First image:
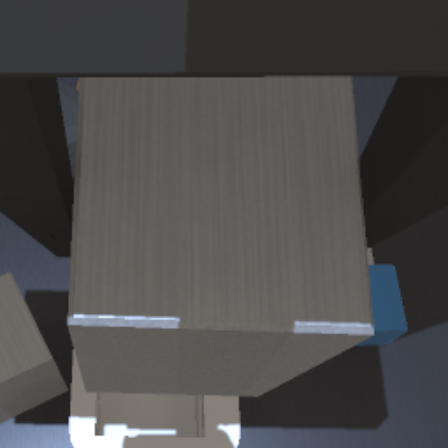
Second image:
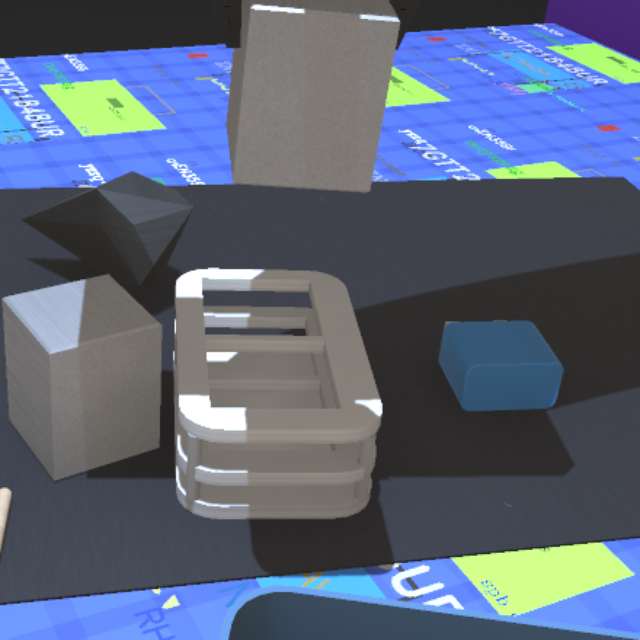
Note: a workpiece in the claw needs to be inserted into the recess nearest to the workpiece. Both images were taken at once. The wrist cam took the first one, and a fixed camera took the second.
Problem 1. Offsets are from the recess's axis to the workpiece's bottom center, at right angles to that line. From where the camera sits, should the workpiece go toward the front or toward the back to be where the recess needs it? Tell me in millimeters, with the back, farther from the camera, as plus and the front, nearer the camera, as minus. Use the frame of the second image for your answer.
+3 mm

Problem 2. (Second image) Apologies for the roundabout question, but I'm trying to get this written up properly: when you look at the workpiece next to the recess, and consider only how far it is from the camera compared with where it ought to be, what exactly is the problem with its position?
It's too close to the camera

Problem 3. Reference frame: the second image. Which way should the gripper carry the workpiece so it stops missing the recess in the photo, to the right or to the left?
It should carry it to the left.

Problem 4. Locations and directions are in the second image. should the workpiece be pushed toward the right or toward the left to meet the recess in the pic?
toward the left

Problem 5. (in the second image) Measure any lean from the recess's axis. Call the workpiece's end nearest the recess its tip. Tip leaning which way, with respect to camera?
Away from the camera.

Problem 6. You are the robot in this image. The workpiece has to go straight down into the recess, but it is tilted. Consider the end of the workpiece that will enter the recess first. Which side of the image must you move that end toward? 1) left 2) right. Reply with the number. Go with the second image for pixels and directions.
2
